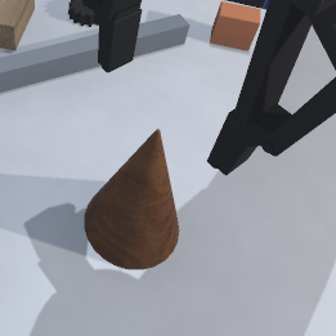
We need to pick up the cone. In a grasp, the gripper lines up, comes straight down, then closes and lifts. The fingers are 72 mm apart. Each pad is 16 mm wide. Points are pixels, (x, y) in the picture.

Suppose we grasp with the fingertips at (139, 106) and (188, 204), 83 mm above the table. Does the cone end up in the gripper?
Yes
